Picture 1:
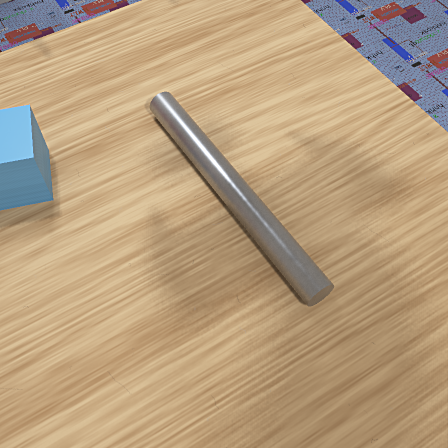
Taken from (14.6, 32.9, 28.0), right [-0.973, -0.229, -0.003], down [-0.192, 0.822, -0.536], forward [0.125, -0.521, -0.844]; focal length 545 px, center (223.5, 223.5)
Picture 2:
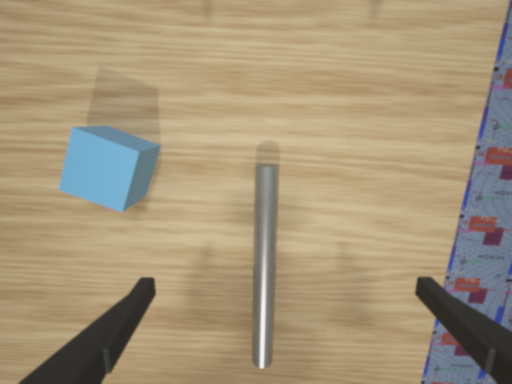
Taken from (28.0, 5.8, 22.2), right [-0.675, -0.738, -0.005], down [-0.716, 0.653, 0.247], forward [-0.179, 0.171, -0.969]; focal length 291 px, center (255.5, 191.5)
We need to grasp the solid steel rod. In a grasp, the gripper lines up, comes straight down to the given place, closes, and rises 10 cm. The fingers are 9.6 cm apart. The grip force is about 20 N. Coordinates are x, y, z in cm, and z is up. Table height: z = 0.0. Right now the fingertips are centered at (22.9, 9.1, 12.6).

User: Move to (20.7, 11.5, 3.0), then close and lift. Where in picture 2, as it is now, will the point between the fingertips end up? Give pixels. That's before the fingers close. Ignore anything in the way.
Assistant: (267, 250)

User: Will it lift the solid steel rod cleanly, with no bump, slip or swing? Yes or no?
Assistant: No
